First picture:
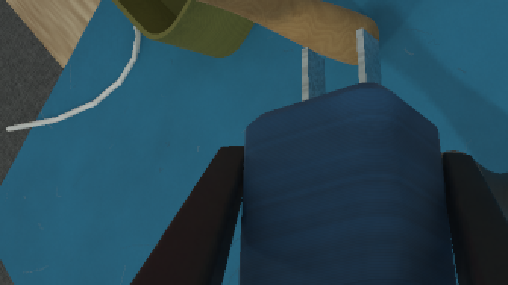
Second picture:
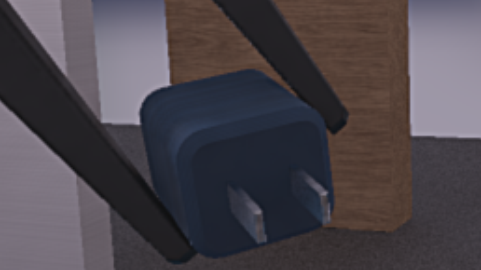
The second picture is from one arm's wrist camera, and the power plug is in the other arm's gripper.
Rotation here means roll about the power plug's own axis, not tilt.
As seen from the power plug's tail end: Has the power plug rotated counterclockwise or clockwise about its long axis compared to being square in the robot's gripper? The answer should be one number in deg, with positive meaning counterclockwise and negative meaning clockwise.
31

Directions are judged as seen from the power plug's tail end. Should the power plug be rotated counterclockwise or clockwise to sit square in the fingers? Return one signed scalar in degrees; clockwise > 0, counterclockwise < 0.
31

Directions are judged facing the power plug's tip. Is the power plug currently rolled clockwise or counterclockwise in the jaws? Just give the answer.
Clockwise

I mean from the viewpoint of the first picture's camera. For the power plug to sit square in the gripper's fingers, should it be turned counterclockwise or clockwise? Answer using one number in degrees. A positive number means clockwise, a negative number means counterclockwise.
31
